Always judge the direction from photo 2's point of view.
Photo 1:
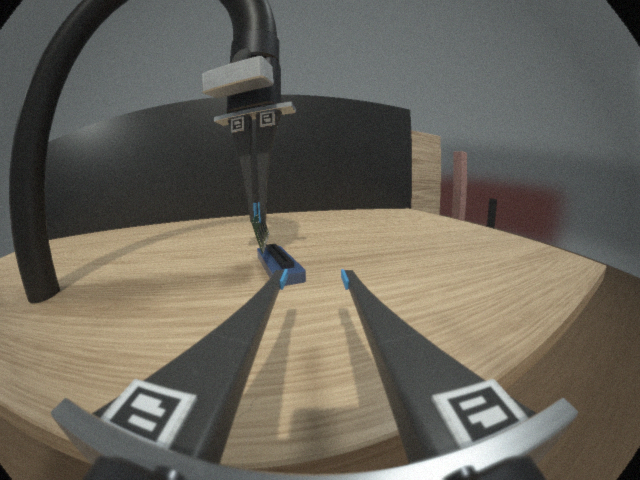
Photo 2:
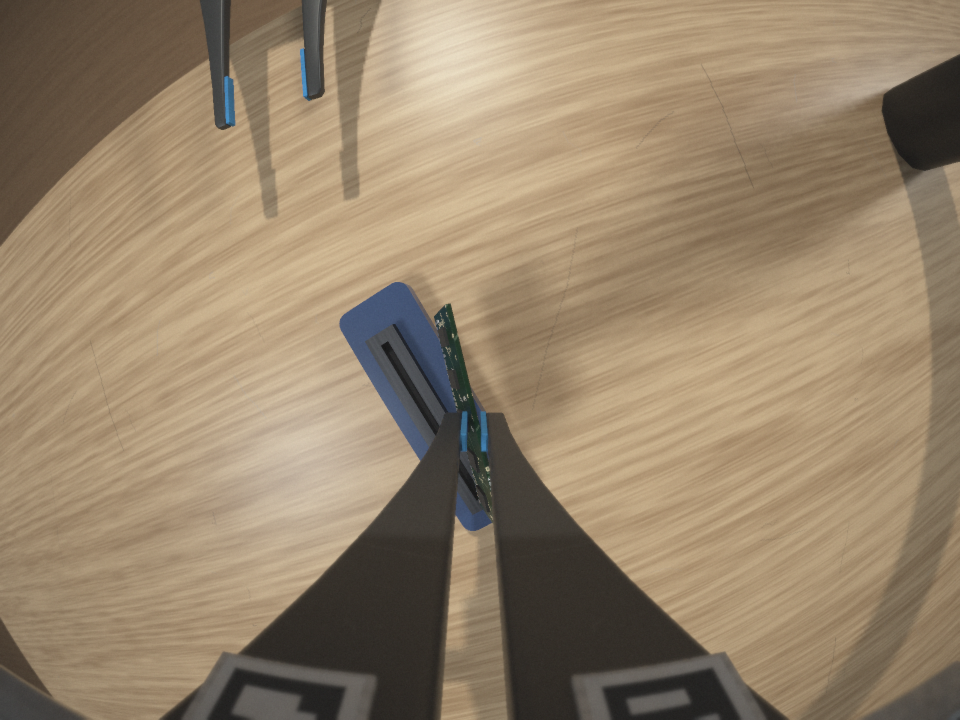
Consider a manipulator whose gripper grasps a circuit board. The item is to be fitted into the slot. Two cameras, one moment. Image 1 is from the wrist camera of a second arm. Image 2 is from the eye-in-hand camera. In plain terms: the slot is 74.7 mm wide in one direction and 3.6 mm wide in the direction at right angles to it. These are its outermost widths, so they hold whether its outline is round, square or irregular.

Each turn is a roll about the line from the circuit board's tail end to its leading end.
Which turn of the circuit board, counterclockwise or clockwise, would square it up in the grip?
clockwise

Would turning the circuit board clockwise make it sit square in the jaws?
yes
